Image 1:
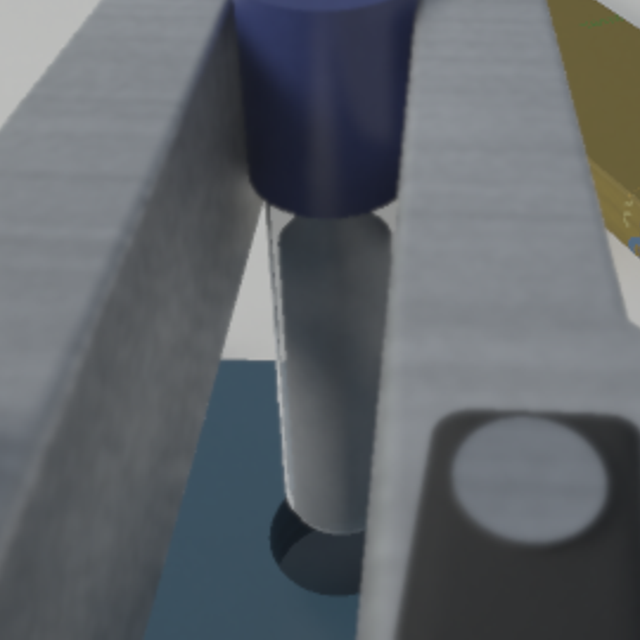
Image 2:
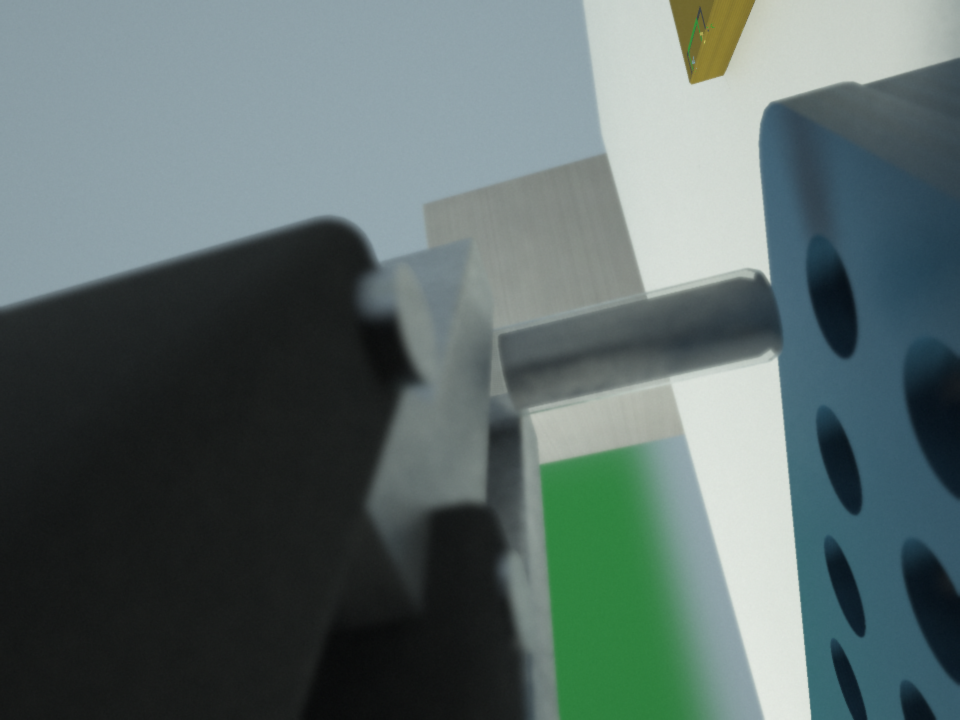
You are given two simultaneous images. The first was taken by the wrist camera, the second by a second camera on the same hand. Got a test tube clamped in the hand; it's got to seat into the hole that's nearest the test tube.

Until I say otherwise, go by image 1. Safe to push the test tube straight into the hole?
Yes. It's lined up and straight, so push it straight in.
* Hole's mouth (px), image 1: (342, 530)
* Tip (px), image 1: (344, 490)
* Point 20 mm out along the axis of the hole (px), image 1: (335, 359)
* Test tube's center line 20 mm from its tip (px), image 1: (337, 305)
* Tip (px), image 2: (767, 312)
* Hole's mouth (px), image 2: (830, 297)
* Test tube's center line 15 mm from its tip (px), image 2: (615, 347)
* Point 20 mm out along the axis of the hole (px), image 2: (626, 344)
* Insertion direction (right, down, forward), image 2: [0.96, -0.23, -0.17]
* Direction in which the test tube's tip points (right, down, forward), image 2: [0.96, -0.23, -0.17]
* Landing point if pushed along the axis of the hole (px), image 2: (833, 297)
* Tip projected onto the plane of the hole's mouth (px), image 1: (345, 538)
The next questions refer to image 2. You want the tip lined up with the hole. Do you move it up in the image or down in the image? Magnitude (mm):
Up, 0.1 mm
